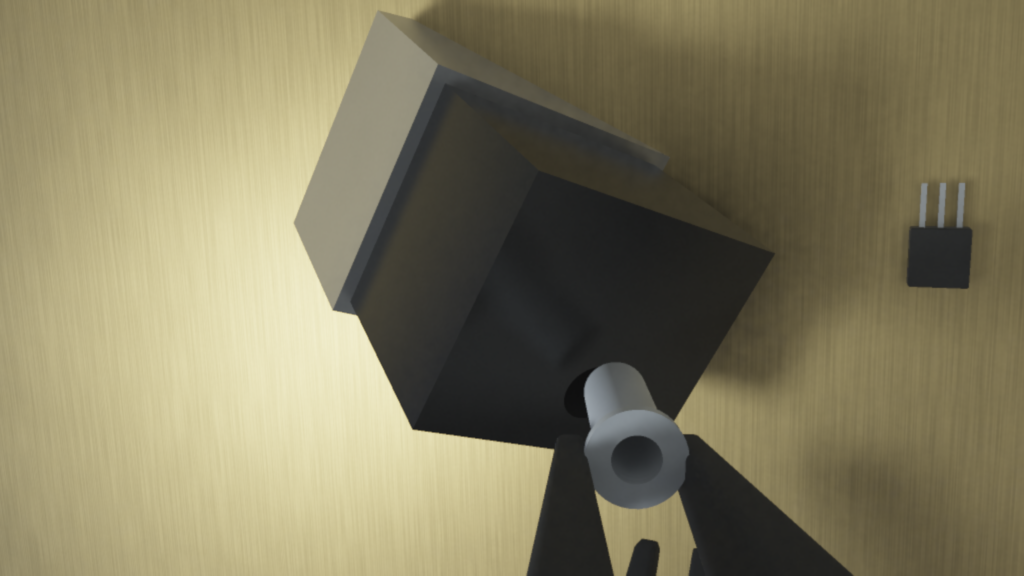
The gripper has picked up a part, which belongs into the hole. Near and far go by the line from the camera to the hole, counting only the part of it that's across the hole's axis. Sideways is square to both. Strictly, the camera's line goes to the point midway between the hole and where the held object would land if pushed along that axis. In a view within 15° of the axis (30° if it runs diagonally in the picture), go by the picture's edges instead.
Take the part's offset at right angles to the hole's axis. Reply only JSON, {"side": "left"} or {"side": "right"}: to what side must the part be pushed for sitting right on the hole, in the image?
{"side": "left"}
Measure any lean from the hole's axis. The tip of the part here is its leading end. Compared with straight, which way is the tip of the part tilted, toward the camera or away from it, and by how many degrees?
Away from the camera, 31°
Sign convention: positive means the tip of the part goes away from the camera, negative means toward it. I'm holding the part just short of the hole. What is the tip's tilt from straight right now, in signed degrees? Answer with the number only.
31
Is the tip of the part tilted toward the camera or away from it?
away
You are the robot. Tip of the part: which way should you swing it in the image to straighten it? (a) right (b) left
b
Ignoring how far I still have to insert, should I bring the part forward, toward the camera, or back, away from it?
I should bring it back.
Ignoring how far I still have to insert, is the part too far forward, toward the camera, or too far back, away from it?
It's too far forward.
